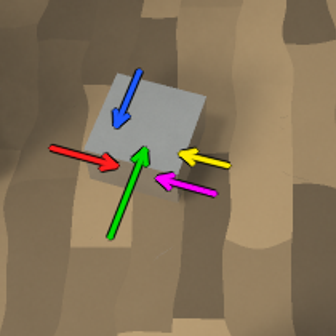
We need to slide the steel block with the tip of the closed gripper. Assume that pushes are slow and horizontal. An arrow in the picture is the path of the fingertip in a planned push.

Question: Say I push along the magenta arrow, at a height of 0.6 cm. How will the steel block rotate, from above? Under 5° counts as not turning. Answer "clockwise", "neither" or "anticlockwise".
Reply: clockwise
